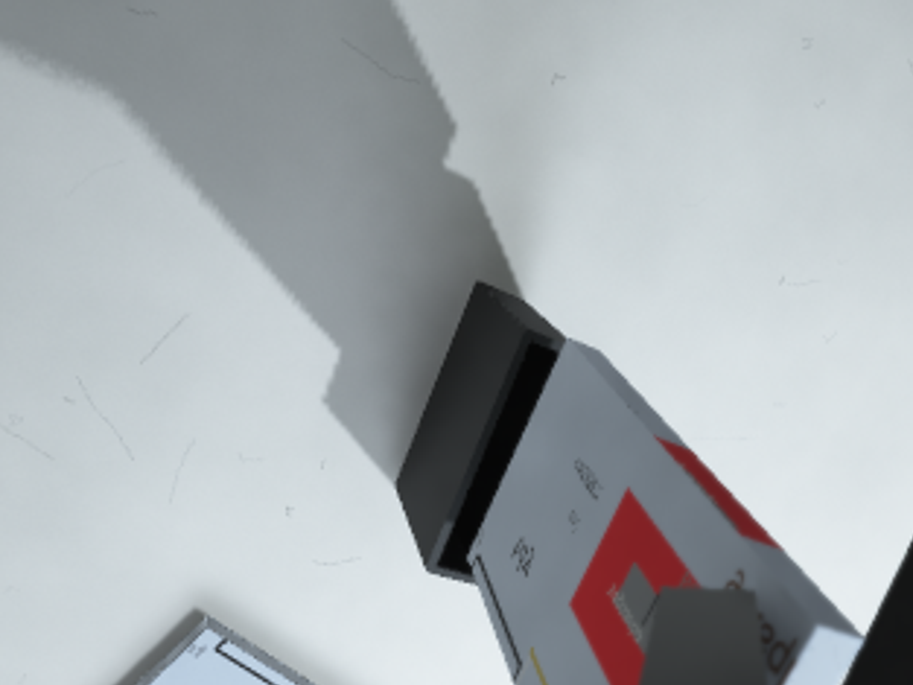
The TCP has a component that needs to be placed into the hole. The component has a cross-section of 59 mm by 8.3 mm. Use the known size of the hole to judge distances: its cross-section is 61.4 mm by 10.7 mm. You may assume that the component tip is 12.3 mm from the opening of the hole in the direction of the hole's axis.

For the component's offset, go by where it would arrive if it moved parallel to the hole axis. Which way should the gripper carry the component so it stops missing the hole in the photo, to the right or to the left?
It should carry it to the left.

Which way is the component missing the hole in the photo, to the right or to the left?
It's missing it to the right.

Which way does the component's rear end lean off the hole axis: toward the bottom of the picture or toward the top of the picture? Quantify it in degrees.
down, 2.6 deg

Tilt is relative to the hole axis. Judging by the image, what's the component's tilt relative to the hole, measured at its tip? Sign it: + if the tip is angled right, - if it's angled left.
1.6°

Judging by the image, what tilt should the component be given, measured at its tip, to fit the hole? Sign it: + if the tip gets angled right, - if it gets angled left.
-1.6°

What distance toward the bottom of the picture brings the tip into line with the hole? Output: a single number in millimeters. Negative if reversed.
6

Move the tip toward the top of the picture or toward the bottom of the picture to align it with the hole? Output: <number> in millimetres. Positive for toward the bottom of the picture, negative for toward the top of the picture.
6

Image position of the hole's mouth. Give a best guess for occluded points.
[503, 463]

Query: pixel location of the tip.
[531, 456]

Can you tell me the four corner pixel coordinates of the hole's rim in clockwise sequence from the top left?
[531, 341], [571, 358], [477, 576], [437, 565]

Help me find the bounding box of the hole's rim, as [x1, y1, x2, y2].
[437, 341, 571, 576]

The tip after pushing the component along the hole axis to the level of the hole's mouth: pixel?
[519, 439]

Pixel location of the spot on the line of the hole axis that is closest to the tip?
[514, 481]

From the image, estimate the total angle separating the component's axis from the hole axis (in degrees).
3.0 deg
